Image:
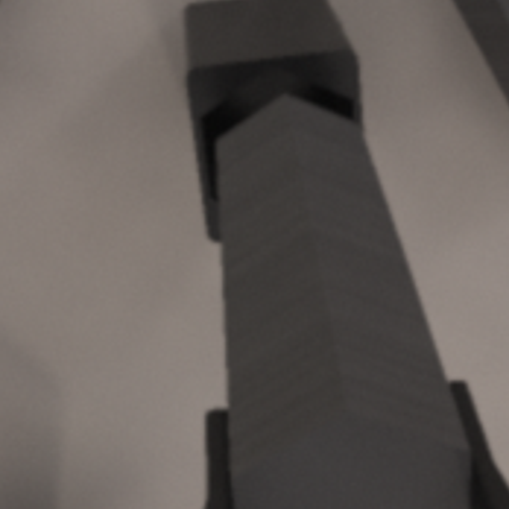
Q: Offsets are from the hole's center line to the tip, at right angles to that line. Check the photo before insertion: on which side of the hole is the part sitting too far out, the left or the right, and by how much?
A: The right, 1.2 mm
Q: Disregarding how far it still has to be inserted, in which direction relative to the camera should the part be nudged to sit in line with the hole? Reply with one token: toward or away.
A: away
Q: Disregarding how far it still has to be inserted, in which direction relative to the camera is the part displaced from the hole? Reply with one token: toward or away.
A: toward
